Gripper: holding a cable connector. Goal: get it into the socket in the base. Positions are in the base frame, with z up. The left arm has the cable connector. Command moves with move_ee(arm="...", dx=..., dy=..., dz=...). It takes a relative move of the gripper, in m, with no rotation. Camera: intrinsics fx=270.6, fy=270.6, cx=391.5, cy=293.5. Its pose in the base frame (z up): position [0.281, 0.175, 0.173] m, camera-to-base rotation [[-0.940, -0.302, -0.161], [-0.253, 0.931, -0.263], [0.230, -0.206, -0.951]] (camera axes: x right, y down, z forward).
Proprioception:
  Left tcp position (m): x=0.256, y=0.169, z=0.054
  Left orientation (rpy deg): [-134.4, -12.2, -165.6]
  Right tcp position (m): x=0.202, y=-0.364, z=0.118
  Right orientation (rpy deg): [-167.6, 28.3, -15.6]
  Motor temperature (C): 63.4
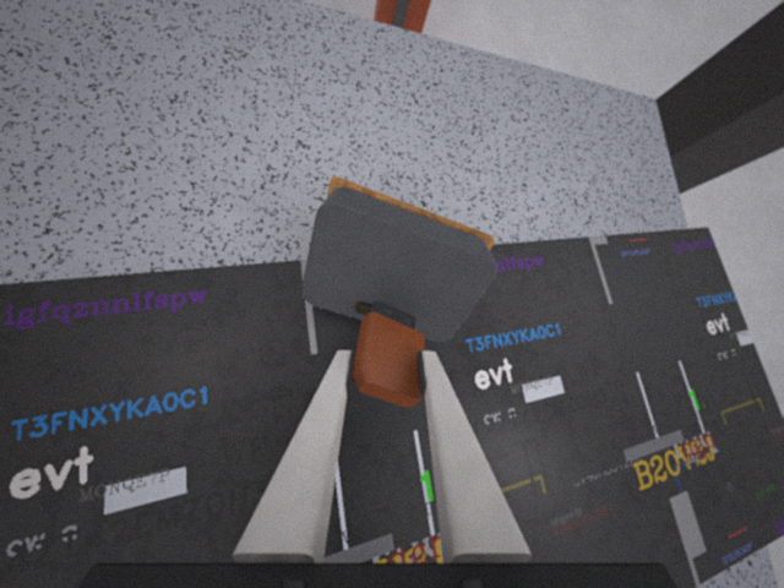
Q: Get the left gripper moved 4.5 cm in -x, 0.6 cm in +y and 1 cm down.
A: move_ee(arm="left", dx=-0.045, dy=0.006, dz=-0.010)

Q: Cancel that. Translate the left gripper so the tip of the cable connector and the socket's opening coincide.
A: move_ee(arm="left", dx=0.007, dy=0.000, dz=-0.013)
